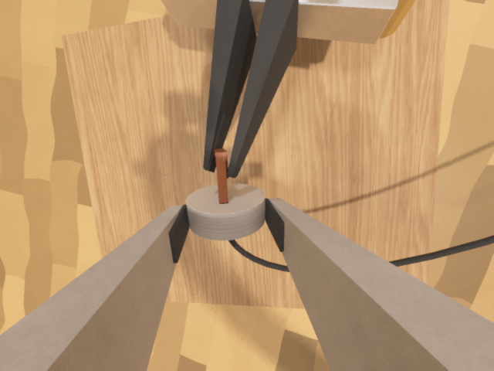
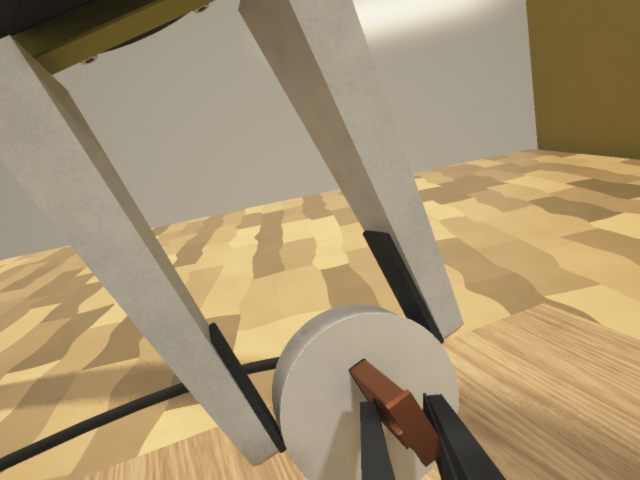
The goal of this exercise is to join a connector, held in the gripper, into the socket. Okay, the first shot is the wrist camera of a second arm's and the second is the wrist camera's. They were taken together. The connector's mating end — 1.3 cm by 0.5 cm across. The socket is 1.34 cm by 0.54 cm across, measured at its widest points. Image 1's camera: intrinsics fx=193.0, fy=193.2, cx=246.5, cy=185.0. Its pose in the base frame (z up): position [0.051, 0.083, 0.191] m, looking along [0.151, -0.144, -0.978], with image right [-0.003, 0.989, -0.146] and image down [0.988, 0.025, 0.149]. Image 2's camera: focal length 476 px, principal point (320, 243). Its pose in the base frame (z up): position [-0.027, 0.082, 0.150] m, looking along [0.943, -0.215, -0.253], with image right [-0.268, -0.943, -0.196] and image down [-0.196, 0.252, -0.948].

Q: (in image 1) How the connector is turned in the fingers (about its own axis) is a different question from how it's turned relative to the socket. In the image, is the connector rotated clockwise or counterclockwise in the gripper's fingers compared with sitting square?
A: counterclockwise
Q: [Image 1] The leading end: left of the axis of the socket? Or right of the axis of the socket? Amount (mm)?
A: left, 0.1 mm
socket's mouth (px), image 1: (223, 199)
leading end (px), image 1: (223, 199)
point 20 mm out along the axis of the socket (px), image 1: (221, 166)
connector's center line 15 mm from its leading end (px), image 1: (221, 174)
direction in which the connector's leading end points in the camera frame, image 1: [0.02, 0.94, 0.33]
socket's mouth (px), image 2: (369, 384)
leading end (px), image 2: (370, 384)
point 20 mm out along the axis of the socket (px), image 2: (400, 413)
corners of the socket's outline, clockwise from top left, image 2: (347, 369), (364, 357), (391, 399), (374, 411)
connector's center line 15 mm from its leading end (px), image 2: (392, 405)
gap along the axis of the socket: 0.2 mm
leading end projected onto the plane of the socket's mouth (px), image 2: (369, 384)
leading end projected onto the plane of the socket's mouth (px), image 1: (223, 199)
